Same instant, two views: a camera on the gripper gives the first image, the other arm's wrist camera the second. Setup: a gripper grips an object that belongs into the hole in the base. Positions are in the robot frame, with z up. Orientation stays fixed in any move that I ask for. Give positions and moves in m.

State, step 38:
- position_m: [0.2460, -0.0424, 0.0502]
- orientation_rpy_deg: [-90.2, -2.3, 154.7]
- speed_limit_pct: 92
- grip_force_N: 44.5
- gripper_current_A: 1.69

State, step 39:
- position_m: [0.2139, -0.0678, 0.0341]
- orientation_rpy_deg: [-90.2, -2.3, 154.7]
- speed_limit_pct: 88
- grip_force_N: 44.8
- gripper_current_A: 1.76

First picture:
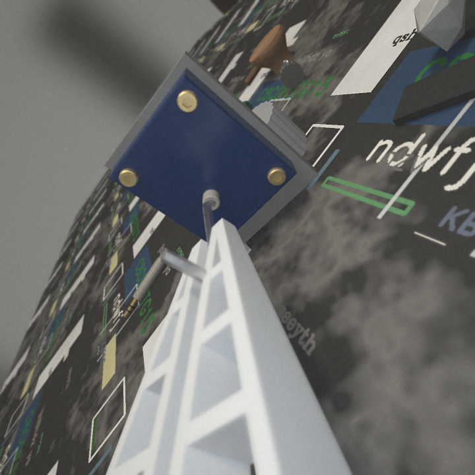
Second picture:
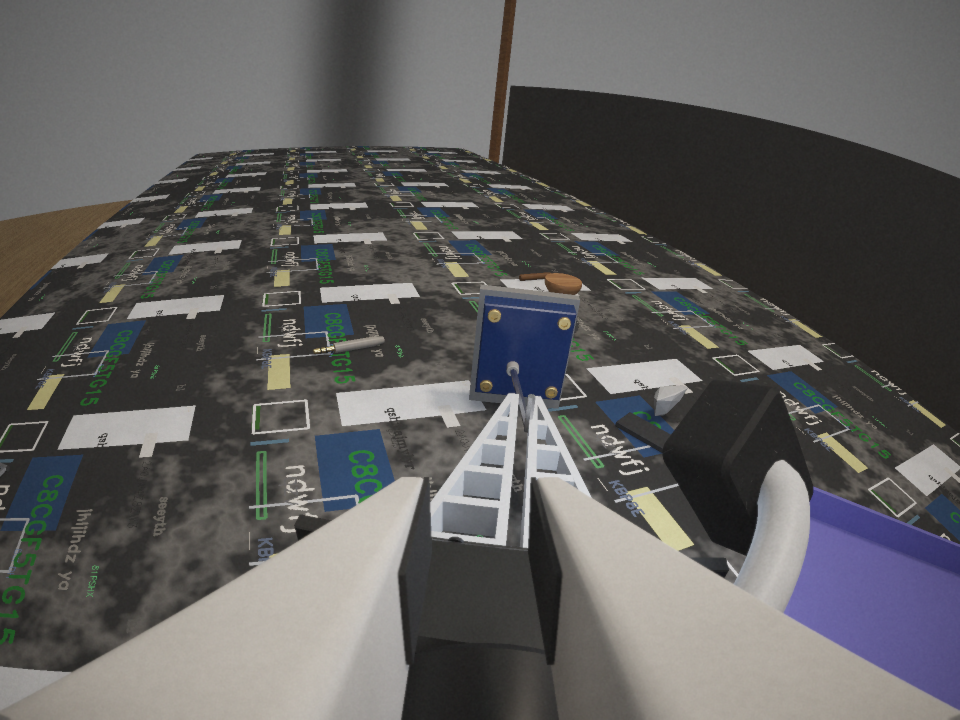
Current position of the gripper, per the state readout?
[0.2139, -0.0678, 0.0341]
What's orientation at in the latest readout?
[-90.2, -2.3, 154.7]
